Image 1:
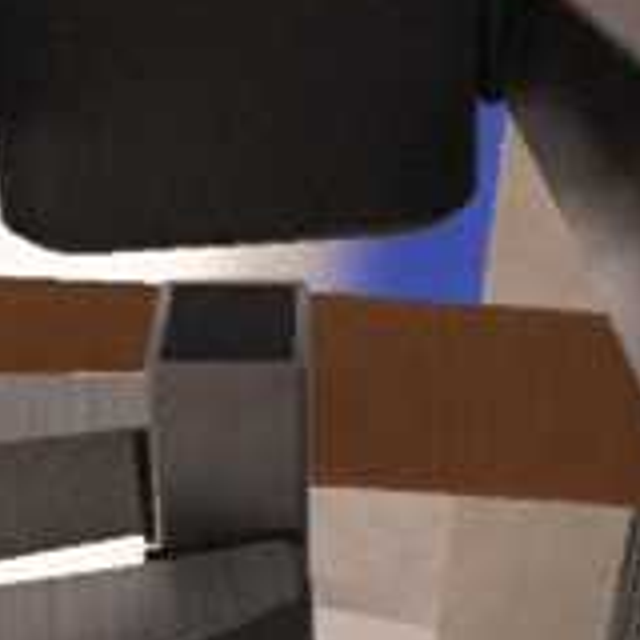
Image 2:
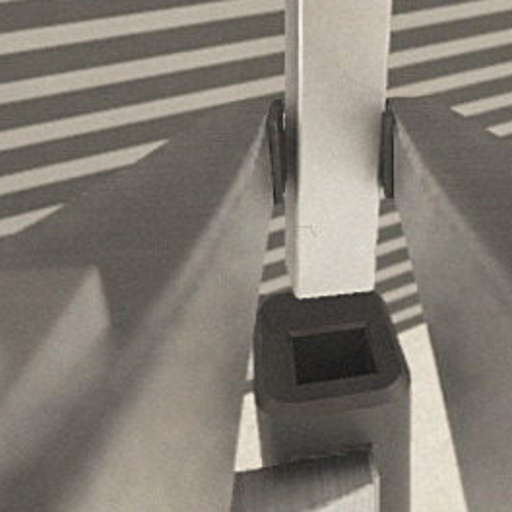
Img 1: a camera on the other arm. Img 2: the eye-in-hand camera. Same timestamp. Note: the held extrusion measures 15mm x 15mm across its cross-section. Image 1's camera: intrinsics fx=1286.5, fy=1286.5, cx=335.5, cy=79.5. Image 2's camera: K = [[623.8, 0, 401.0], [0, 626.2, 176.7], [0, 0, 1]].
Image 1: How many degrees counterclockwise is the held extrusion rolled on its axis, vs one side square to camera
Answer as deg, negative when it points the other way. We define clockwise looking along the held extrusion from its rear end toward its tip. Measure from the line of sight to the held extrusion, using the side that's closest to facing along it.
5
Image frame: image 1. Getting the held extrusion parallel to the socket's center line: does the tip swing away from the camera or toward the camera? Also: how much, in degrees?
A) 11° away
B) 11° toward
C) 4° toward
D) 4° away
D
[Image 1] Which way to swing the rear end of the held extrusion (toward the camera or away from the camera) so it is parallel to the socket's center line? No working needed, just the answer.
Toward
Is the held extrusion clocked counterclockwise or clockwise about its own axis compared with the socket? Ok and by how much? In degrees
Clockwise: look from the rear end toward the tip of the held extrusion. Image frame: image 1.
Counterclockwise, 5°
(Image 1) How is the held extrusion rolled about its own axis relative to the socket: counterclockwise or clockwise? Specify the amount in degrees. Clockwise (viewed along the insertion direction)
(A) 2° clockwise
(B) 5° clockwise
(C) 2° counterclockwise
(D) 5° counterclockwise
D
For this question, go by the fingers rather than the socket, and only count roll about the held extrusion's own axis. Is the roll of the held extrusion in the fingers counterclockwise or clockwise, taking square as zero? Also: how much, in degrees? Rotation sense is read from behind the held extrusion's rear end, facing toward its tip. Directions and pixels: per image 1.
Counterclockwise, 11°
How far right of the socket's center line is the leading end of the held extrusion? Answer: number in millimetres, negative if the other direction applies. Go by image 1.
3.8
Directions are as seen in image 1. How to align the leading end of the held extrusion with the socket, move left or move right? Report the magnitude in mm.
Left, 3.8 mm
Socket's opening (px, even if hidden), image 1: [180, 179]
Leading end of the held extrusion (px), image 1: [230, 321]
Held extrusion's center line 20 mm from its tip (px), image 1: [236, 481]
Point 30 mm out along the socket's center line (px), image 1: [200, 449]
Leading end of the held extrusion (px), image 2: [327, 273]
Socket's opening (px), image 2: [333, 351]
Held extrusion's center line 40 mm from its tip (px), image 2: [334, 71]
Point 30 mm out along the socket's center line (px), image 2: [325, 214]
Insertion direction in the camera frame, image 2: [0.00, 0.93, 0.37]
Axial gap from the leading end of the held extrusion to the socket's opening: 15.5 mm
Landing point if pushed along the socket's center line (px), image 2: [331, 339]
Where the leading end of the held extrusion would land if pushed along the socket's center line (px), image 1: [221, 175]
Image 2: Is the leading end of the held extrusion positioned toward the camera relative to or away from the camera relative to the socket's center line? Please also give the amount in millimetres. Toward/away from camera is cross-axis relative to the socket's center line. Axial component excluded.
Away, 3.8 mm
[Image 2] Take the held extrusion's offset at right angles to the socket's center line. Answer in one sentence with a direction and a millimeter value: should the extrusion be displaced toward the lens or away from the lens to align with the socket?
It should be displaced 3.8 mm toward the lens.
